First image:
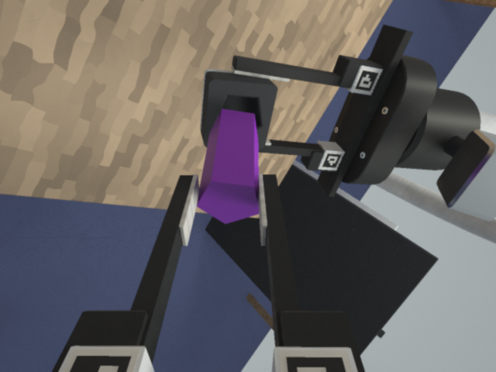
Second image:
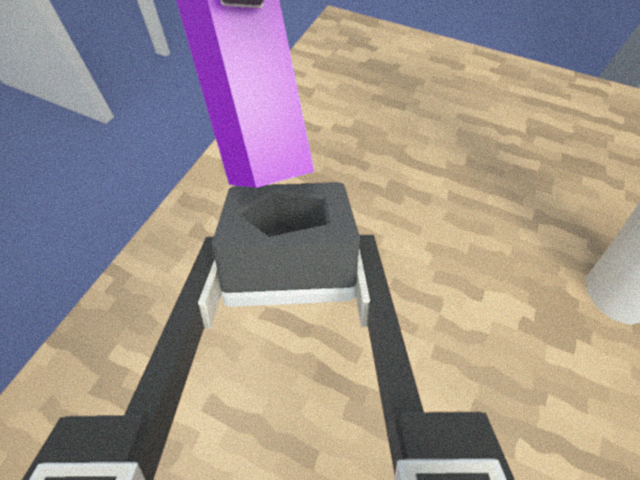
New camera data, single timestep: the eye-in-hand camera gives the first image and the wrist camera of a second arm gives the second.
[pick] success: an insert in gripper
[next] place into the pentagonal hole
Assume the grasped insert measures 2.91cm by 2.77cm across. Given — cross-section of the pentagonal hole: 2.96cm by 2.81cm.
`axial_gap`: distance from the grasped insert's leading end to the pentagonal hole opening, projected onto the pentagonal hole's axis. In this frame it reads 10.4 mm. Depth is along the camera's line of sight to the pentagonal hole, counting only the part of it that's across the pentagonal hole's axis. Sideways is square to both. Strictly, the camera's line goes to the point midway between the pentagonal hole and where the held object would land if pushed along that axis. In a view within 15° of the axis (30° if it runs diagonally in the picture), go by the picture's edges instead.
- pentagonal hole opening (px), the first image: (239, 117)
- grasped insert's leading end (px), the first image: (235, 129)
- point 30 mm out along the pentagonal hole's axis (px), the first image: (252, 140)
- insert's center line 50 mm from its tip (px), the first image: (230, 192)
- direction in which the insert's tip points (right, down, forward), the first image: [0.03, -0.71, 0.71]
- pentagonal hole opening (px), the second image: (286, 210)
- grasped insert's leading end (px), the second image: (275, 175)
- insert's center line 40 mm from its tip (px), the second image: (242, 38)
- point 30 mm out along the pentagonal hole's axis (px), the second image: (281, 117)
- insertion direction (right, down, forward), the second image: [0.02, 0.84, 0.54]
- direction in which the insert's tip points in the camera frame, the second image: [0.20, 0.92, 0.33]
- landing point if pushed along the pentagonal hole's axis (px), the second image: (277, 203)
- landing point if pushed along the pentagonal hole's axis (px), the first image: (231, 122)
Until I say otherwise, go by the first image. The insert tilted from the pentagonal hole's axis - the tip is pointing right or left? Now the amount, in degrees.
right, 17°
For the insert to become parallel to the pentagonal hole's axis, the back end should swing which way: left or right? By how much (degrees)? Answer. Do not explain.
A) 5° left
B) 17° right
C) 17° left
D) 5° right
B
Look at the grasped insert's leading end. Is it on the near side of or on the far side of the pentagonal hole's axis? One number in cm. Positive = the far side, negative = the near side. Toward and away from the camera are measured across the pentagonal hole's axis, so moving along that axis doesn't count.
0.0
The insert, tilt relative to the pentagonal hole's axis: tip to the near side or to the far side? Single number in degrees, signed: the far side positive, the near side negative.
-1
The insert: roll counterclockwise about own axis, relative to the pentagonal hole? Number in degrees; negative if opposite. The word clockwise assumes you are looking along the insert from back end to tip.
1
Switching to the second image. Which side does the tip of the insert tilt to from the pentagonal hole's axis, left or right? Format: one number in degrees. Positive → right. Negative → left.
10
